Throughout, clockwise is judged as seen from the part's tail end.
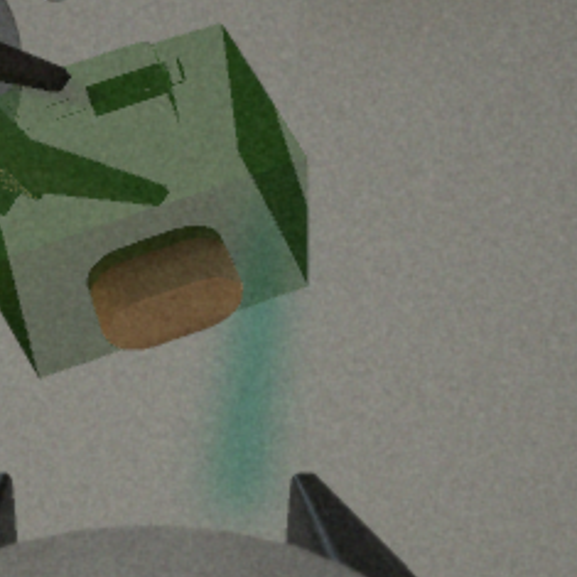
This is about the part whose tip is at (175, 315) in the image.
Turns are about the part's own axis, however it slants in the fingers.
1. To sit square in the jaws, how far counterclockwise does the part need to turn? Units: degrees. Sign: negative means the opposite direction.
-18
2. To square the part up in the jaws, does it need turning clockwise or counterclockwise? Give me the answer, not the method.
clockwise
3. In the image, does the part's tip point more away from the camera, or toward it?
toward
